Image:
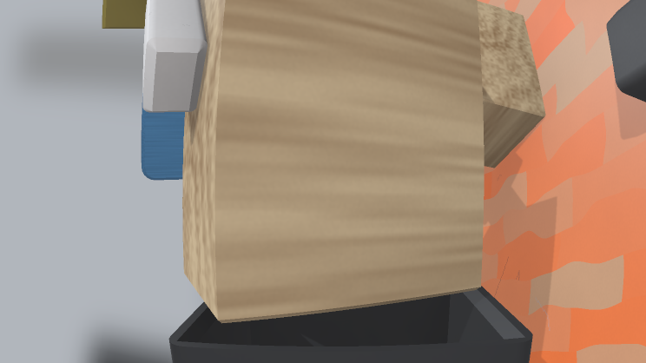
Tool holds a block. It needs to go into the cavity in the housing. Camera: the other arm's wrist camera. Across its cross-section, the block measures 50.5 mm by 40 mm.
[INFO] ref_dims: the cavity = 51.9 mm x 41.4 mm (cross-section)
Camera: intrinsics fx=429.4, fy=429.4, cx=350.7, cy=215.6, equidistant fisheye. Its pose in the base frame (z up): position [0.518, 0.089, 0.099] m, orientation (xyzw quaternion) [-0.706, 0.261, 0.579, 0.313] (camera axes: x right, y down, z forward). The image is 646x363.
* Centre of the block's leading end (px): [320, 285]
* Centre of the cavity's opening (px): [350, 299]
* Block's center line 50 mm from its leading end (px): [323, 44]
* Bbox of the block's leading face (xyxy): [187, 264, 475, 323]
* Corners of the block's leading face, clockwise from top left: [187, 276], [373, 264], [475, 290], [222, 323]
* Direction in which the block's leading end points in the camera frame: [-0.01, 1.00, 0.04]
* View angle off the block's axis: 78°
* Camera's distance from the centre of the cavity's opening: 8.7 cm
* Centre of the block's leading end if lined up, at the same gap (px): [350, 287]
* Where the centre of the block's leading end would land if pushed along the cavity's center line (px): [321, 297]
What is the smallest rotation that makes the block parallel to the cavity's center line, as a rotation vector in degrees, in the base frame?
[1, -1, -5]
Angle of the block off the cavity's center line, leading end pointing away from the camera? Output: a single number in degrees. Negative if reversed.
-5
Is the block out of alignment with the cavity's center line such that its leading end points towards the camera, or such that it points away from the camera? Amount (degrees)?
Towards, 5°
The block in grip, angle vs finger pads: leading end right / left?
Left
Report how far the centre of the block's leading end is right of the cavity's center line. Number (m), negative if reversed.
-0.0059
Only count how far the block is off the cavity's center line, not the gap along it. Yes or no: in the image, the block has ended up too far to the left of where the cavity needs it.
Yes
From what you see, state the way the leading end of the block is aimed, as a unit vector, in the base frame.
[-0.76, -0.63, -0.14]
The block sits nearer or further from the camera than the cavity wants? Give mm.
Further, 1.8 mm.
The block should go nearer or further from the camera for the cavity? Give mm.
Nearer, 1.8 mm.
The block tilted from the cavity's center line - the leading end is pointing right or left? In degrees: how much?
Left, 1°
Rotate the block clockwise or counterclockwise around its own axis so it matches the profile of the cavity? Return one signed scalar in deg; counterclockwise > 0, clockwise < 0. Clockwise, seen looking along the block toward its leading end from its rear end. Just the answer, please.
-28
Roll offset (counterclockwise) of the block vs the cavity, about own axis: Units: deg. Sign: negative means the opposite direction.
+28
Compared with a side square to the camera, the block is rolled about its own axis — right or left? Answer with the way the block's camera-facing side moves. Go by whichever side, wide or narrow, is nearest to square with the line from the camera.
Right
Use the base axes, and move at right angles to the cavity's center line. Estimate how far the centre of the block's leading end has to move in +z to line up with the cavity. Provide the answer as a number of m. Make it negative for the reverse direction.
-0.0057
